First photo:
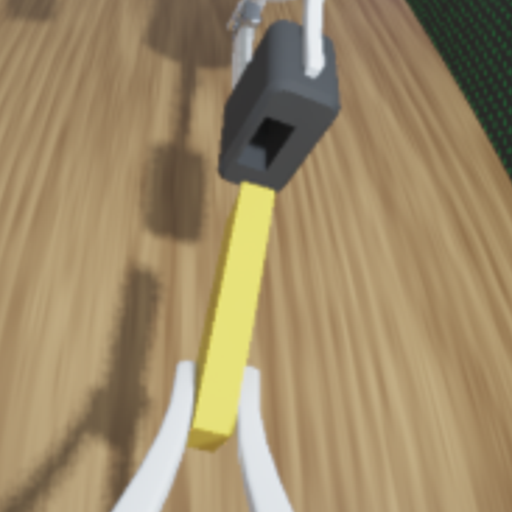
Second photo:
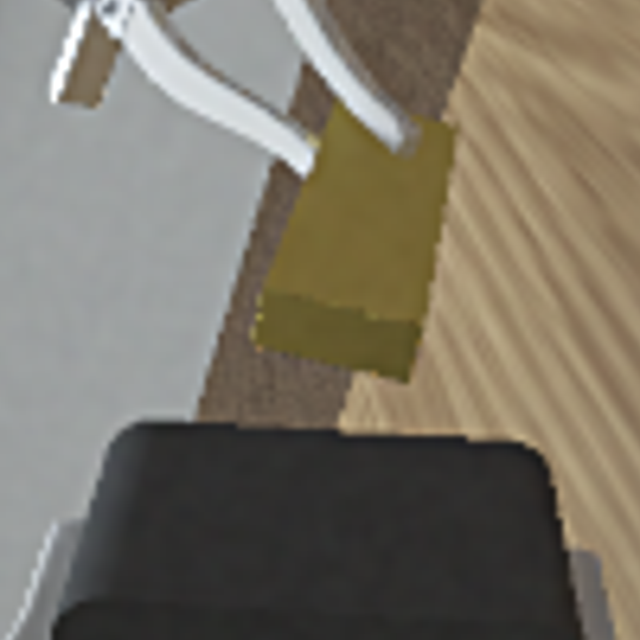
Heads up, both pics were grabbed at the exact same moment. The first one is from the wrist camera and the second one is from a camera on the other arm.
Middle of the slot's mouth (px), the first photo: [265, 145]
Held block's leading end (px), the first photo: [249, 207]
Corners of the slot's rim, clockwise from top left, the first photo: [265, 116], [296, 127], [265, 172], [236, 162]
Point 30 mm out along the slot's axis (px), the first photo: [262, 215]
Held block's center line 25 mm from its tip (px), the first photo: [235, 279]
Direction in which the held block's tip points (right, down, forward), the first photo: [0.17, -0.79, 0.60]
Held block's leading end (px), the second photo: [336, 337]
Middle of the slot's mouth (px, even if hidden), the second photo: [336, 489]
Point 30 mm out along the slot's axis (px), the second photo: [342, 368]
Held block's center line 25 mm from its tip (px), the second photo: [360, 252]
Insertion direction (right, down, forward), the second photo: [-0.01, 0.35, -0.94]
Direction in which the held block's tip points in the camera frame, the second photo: [-0.13, 0.40, -0.91]
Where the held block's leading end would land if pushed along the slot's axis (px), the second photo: [330, 452]
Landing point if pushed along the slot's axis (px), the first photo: [252, 138]
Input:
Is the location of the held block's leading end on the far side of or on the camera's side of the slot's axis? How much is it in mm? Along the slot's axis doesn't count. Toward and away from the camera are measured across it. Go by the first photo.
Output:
3 mm to the camera's side
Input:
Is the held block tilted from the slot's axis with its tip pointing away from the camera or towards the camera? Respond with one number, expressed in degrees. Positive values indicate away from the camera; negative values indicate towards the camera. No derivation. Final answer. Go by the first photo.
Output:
-4
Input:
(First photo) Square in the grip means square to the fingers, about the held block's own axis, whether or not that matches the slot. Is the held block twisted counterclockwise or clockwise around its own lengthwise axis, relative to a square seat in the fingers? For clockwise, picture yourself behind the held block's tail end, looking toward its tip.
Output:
Clockwise
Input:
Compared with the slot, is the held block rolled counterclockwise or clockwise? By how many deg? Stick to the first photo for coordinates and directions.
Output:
9 degrees counterclockwise
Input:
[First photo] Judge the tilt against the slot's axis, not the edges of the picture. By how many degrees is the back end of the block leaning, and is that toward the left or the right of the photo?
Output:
6°, toward the left.
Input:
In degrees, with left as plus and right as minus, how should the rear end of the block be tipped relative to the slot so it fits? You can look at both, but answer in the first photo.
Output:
-6°
